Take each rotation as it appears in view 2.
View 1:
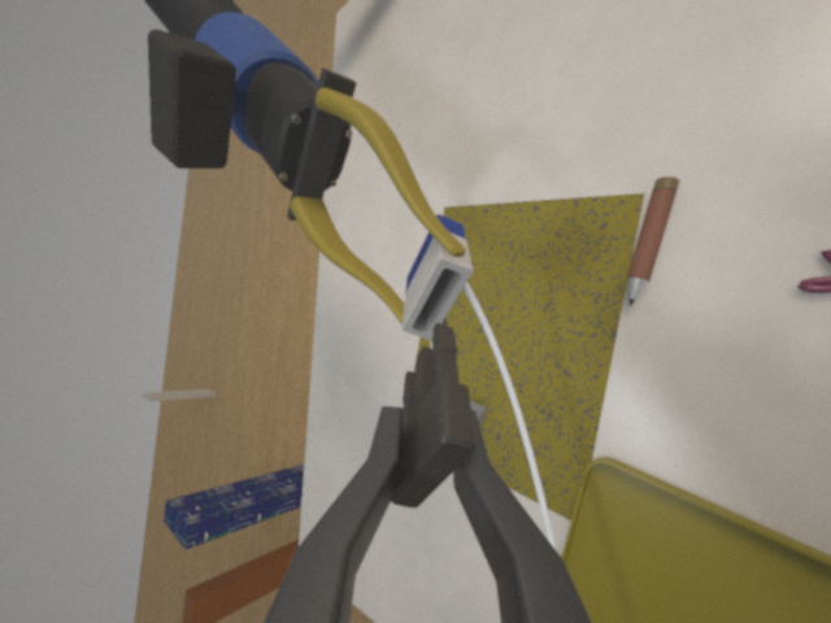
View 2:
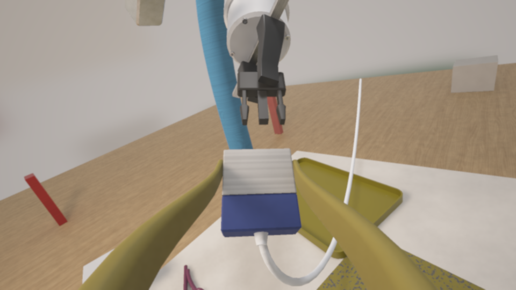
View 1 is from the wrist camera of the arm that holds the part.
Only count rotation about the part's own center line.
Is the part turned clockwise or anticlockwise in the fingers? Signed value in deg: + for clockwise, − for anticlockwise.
-21
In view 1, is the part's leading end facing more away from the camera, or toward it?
Away
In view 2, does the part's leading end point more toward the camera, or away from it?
Toward
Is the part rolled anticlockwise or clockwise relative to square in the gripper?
Anticlockwise
